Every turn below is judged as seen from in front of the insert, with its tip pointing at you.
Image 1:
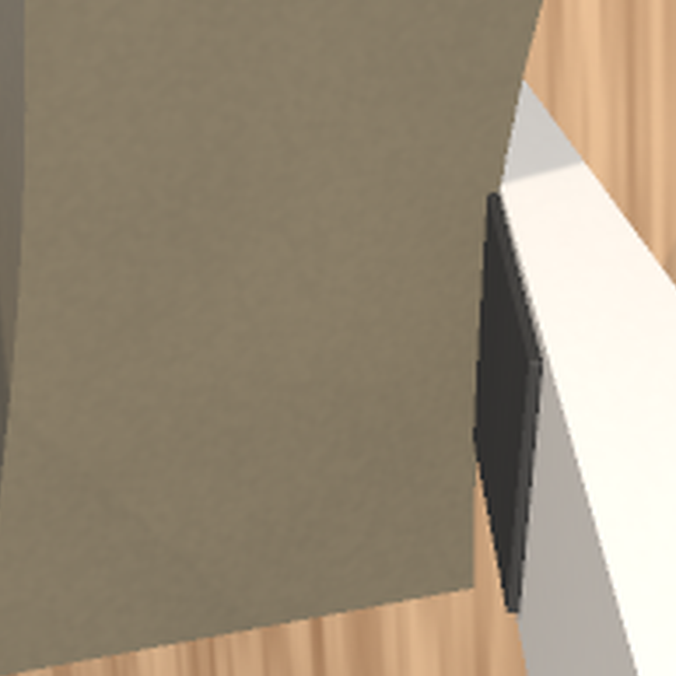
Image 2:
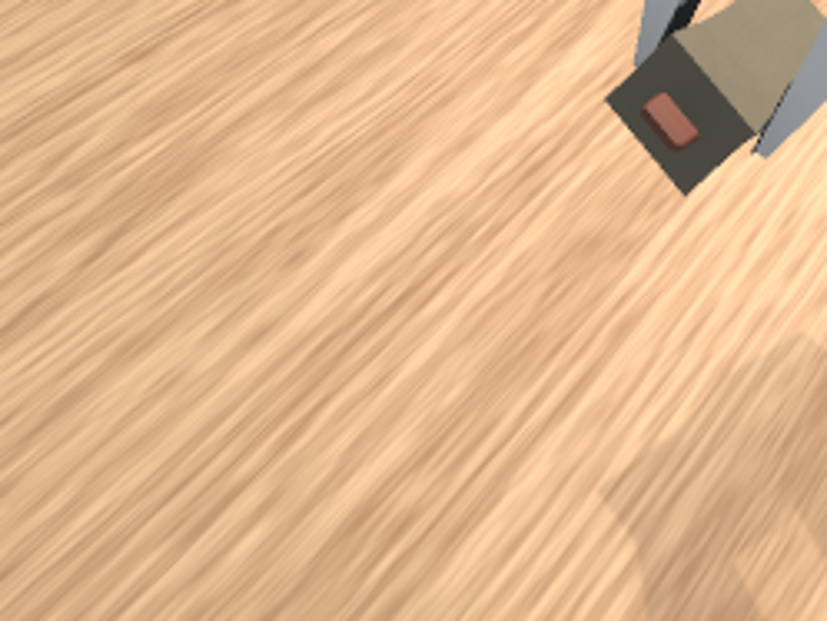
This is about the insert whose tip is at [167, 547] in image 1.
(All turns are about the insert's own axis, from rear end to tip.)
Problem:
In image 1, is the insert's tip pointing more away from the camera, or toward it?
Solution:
away
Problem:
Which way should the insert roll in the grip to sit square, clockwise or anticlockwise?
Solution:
anticlockwise
